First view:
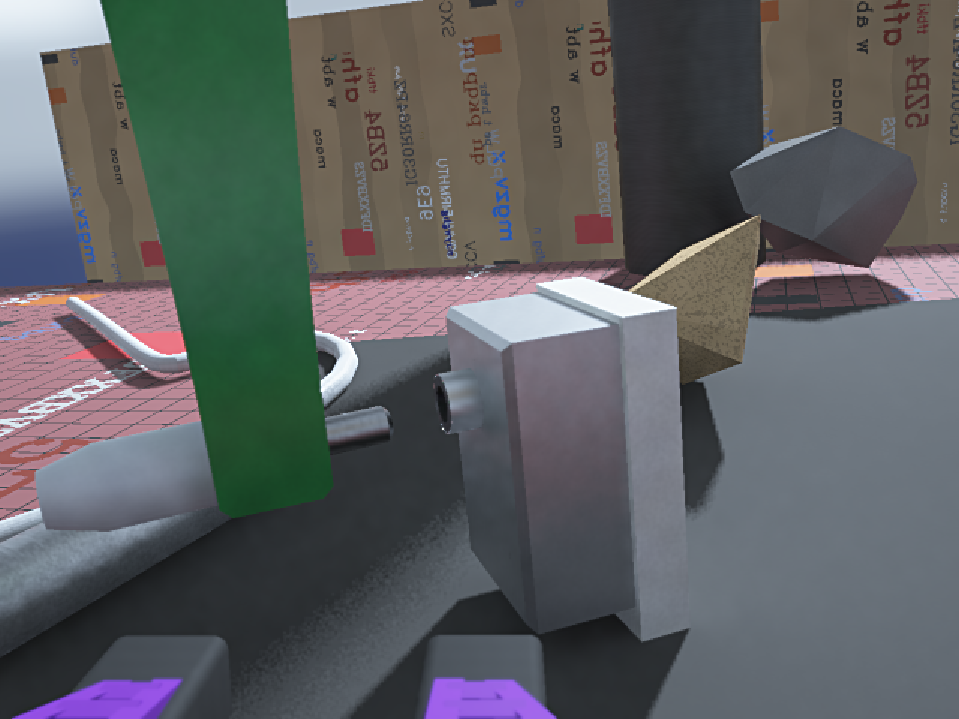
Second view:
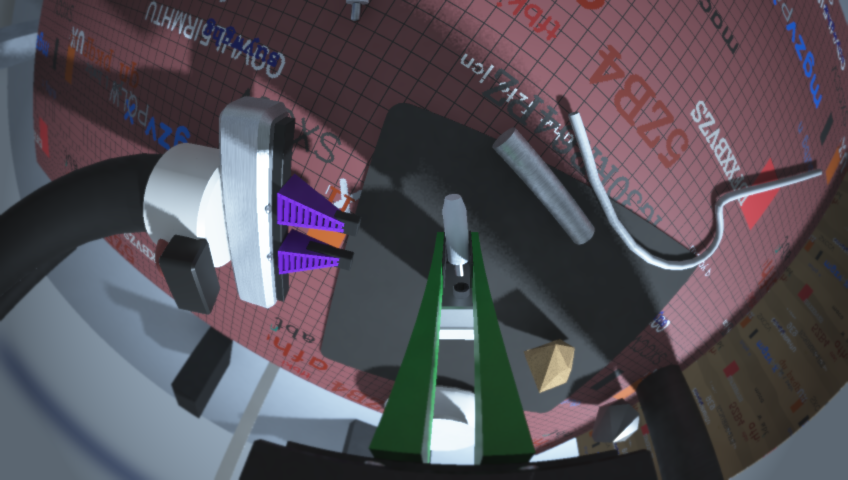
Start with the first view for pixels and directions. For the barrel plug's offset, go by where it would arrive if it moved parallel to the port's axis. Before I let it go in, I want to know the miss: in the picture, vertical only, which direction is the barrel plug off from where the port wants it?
Down
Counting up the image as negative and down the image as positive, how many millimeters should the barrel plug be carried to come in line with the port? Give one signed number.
-1 mm
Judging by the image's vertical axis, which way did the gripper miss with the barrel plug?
Down
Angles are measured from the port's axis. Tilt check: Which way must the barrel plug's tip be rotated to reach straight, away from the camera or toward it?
The tip must be rotated 4.2° toward the camera.
